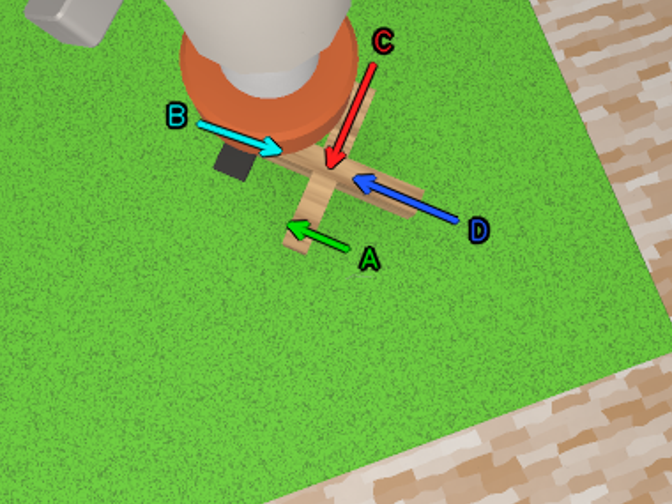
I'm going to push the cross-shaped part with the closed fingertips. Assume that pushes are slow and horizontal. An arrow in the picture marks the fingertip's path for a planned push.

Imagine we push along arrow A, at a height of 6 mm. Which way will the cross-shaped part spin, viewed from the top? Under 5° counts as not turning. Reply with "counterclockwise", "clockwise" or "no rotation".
clockwise
